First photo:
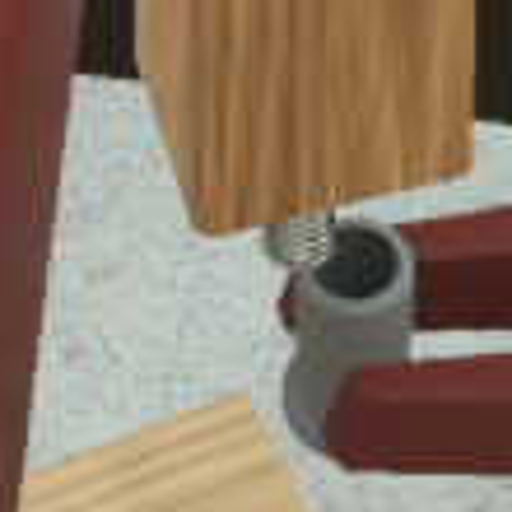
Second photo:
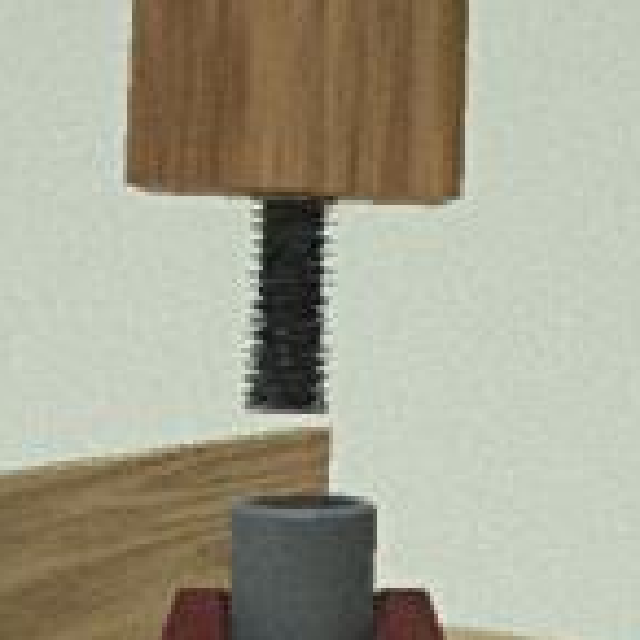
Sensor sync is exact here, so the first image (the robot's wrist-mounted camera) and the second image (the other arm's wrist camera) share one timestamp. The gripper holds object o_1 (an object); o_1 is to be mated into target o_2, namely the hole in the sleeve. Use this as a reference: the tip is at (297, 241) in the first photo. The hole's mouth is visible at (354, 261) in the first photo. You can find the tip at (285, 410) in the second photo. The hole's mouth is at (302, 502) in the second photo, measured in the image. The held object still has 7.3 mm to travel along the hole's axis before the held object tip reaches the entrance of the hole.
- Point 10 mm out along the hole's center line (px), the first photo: (355, 195)
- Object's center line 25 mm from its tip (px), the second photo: (297, 112)
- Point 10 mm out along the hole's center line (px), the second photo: (302, 383)
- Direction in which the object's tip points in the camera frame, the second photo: [-0.04, 0.97, 0.26]
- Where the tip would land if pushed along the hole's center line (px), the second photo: (285, 492)
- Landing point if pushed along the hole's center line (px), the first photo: (297, 289)
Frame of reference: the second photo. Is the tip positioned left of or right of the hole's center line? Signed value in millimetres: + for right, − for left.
-1
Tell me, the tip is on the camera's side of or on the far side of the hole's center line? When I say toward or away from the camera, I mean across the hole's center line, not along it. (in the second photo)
Far side
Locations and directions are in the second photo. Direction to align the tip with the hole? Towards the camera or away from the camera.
Towards
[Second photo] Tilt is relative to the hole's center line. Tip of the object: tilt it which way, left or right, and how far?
2° to the right
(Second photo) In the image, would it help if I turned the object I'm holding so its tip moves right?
Yes
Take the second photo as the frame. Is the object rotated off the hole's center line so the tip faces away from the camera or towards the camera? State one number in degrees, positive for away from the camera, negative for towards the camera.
+1
